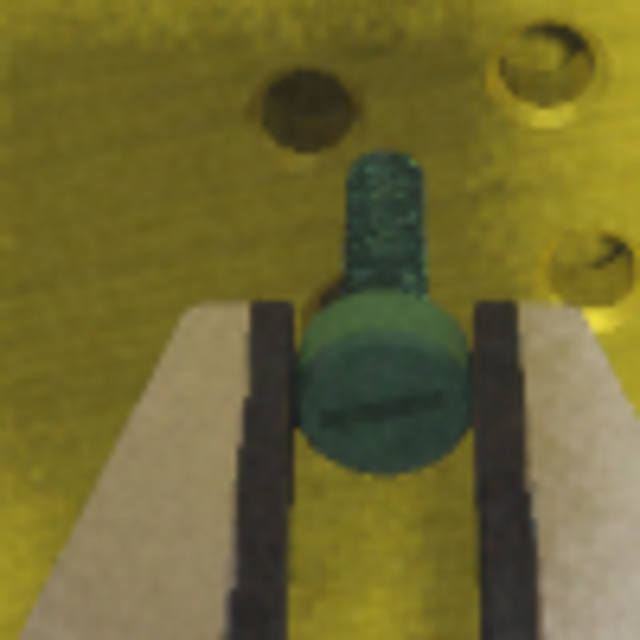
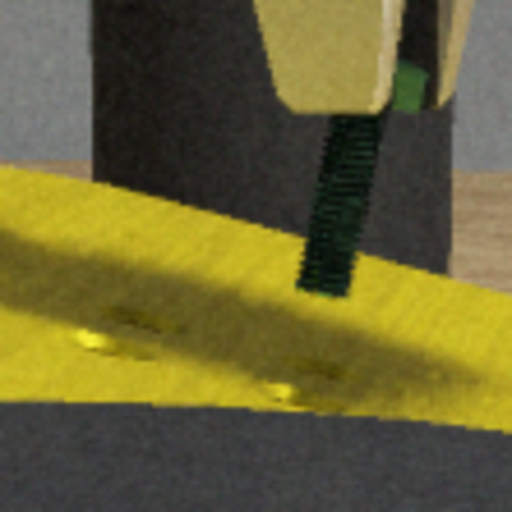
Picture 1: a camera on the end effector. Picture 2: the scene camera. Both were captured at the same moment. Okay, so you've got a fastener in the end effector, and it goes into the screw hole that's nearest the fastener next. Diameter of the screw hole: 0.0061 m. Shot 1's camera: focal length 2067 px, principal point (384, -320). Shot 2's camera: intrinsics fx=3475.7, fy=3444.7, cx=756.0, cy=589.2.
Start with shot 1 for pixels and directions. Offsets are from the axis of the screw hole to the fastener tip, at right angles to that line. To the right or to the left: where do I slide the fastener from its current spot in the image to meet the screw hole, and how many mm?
To the left, 5.0 mm

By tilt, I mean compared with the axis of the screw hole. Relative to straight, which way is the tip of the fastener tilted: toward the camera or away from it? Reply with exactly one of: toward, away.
toward

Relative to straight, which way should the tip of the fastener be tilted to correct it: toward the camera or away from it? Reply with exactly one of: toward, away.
away

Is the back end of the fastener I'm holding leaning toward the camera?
No.
